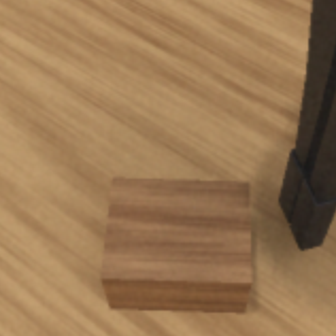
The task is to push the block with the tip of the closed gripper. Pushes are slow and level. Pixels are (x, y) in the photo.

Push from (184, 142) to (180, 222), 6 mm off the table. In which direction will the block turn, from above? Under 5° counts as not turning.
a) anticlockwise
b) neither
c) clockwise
b

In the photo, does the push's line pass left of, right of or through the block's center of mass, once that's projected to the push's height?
Through it

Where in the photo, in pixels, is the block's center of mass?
(179, 246)

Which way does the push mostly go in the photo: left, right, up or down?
down
